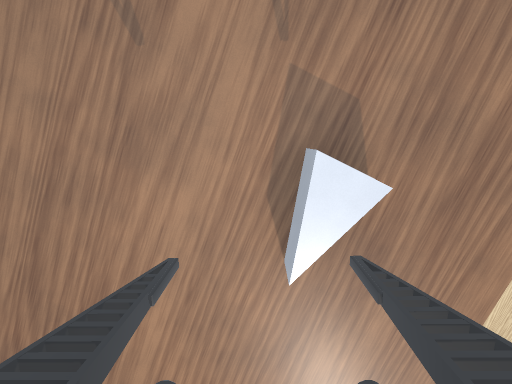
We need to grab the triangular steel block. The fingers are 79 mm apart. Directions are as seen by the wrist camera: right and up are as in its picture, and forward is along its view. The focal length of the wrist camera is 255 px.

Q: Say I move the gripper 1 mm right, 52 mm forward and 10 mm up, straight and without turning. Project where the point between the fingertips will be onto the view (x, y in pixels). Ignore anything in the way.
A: (262, 224)

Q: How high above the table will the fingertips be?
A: 21 mm

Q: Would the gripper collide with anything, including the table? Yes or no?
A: Yes
